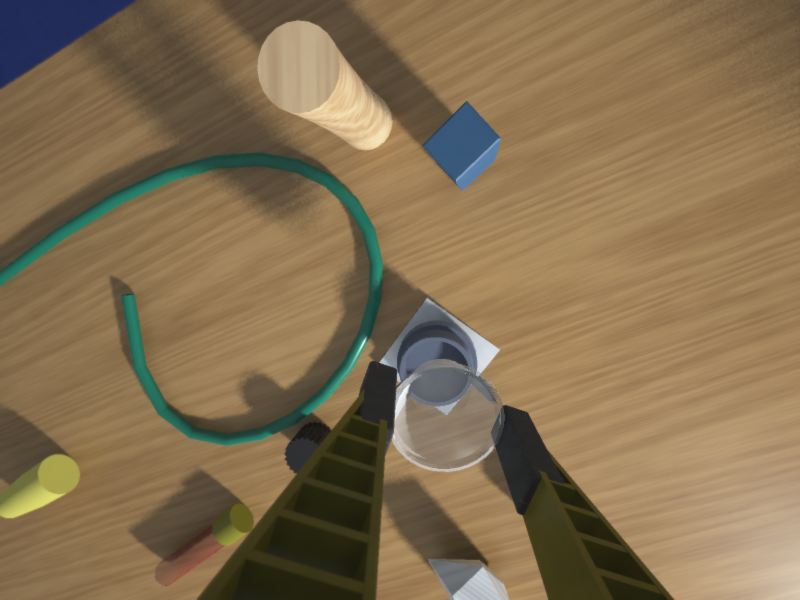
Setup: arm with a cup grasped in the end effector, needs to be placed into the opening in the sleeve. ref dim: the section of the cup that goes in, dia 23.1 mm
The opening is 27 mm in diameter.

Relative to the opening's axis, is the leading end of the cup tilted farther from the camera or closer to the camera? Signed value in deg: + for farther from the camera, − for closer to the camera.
-0.9

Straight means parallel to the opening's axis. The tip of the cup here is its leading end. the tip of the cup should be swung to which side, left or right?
right

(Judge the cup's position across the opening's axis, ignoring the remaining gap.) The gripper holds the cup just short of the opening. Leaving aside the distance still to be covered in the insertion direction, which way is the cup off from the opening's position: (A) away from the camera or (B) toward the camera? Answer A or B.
B

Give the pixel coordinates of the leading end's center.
(440, 389)

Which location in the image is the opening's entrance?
(436, 372)

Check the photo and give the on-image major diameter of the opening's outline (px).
65 px

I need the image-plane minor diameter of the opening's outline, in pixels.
61 px

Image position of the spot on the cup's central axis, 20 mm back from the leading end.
(444, 416)

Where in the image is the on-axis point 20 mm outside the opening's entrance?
(434, 391)

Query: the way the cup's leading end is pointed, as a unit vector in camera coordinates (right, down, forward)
[0.02, -0.24, 0.97]

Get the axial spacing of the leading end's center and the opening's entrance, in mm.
28.2 mm

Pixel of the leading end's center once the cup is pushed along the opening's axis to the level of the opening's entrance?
(442, 362)

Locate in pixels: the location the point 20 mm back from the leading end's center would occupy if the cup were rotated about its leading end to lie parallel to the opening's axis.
(439, 415)

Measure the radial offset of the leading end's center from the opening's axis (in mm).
5.1 mm
